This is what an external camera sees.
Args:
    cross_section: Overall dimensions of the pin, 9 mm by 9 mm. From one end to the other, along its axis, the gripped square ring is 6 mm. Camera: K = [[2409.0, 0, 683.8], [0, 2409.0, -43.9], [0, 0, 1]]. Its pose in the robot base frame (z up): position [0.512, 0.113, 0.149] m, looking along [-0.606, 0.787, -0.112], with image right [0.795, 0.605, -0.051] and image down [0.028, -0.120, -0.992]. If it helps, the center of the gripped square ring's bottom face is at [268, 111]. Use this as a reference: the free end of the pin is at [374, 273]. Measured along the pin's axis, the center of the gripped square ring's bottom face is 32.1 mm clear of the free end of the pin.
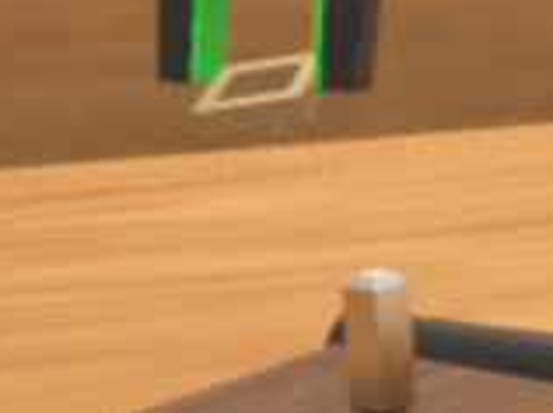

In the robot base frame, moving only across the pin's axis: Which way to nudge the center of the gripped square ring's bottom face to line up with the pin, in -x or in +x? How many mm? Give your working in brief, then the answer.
Move right ≈ 17.7 mm, along [0.69, 0.73, 0.00]
Move away from the camera ≈ -3.6 mm, along [-0.73, 0.69, 0.00]
x: 17.7 × 0.69 + -3.6 × -0.73 = 14.8 mm
Answer: +x, 14.8 mm
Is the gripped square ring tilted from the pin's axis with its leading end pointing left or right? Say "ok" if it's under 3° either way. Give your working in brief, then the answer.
Leading end at [268, 111]
10 mm back along its center line: [254, 63]
If it were straight, that would be at [264, 59]
The difference has a component of 10.0 px left
At about 5.39 px/mm, that's 10.0 / 5.39 = 1.9 mm
Its upper end leans asin(1.9 / 10) = 11° that way, so its leading end points right
Answer: Right
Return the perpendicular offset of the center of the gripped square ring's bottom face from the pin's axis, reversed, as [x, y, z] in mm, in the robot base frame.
[14.8, 10.4, 0.0]
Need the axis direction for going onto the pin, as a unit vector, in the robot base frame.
[0.00, 0.00, -1.00]
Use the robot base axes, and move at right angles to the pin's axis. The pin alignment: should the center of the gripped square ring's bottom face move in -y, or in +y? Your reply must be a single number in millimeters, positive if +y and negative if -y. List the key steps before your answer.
Move right ≈ 17.7 mm, along [0.69, 0.73, 0.00]
Move away from the camera ≈ -3.6 mm, along [-0.73, 0.69, 0.00]
y: 17.7 × 0.73 + -3.6 × 0.69 = 10.4 mm
Answer: 10.4
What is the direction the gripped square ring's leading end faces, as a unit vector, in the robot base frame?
[-0.01, 0.27, -0.96]
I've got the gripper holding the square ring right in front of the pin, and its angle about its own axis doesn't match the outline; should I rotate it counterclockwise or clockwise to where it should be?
Rotate it 31° clockwise.
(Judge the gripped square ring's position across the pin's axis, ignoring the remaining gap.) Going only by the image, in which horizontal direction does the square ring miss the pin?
Leftward
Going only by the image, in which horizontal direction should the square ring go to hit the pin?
Rightward
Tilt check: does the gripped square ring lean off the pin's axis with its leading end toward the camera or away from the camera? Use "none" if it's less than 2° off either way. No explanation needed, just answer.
Away
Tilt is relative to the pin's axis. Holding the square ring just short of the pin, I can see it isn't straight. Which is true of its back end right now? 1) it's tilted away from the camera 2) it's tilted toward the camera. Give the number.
2
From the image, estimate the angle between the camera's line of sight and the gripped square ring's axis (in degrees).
70°
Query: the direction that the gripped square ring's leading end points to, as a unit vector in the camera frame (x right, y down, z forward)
[0.20, 0.92, 0.32]
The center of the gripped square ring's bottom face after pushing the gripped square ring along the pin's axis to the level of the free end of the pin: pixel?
[280, 277]
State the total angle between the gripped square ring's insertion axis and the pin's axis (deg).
15°
